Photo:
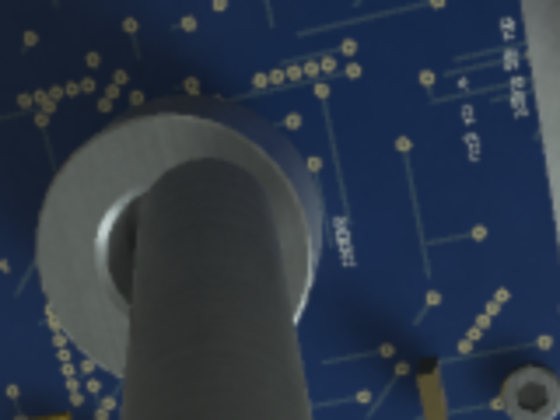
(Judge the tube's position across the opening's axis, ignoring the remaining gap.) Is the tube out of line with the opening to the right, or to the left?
right

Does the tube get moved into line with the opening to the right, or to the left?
left

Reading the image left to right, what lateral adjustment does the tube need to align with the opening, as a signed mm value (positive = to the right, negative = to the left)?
-5.3 mm

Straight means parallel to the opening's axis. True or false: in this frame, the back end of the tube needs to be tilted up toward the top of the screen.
True

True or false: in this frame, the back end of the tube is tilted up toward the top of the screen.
False

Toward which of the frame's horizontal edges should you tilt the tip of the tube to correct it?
Toward the bottom edge

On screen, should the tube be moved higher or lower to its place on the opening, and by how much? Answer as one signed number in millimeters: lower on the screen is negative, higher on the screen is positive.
-6.1 mm

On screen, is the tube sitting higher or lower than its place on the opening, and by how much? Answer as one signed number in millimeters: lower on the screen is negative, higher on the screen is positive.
+6.1 mm

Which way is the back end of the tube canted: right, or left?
It's canted right.

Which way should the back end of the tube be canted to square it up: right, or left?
It should be canted left.
